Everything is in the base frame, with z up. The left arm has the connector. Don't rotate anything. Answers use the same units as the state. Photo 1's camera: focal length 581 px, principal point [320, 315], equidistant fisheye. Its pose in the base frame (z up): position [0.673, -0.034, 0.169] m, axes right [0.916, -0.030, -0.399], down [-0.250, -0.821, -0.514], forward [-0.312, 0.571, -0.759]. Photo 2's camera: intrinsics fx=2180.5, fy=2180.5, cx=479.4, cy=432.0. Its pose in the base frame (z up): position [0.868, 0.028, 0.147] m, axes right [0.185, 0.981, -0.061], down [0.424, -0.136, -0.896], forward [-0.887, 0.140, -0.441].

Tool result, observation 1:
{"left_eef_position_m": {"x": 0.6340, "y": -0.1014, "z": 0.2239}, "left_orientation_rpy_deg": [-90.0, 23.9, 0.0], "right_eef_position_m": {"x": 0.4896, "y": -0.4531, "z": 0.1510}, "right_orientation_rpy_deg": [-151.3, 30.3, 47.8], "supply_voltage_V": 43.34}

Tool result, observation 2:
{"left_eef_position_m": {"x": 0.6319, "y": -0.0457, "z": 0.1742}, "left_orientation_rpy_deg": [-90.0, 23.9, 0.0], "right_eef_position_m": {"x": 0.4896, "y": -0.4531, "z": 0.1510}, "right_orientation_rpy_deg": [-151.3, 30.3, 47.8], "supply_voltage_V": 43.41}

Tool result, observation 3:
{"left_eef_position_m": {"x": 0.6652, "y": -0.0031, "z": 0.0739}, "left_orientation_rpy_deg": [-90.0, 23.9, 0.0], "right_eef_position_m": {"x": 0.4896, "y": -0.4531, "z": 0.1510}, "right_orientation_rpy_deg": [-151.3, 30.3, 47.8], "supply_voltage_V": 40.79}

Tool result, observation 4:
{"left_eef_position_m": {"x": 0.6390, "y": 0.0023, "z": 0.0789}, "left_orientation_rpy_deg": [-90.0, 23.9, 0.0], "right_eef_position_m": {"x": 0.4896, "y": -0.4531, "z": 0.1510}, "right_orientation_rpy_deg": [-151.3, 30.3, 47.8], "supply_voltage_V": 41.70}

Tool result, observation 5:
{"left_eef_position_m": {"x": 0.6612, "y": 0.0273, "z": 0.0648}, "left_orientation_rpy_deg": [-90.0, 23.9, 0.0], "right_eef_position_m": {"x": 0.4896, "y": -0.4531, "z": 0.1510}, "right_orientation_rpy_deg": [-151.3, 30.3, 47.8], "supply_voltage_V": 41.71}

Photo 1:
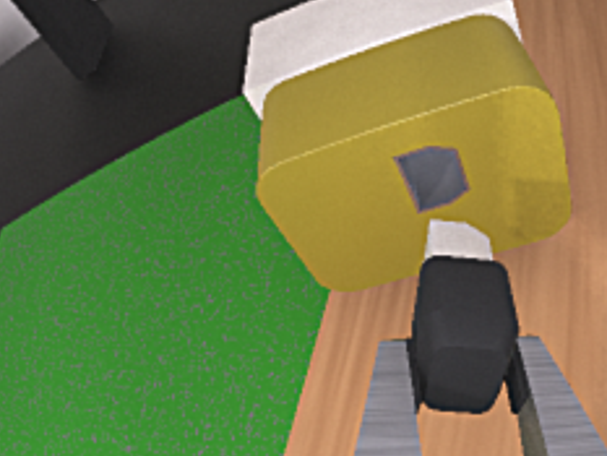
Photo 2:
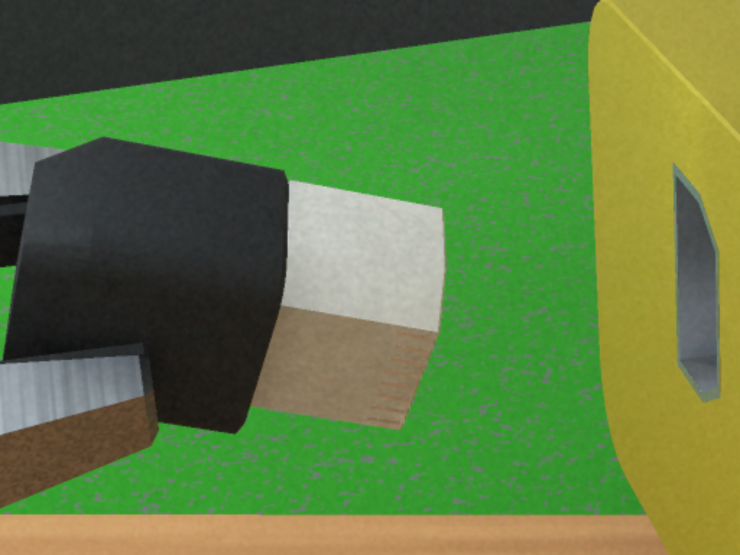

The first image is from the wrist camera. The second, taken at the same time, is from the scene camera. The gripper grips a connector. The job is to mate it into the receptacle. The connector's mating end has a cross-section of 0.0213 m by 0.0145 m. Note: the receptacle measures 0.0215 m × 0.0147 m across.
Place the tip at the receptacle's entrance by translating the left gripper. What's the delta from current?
{"x": 0.0000, "y": 0.0296, "z": 0.0000}
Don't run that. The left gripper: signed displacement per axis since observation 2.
{"x": 0.0293, "y": 0.0730, "z": -0.1094}
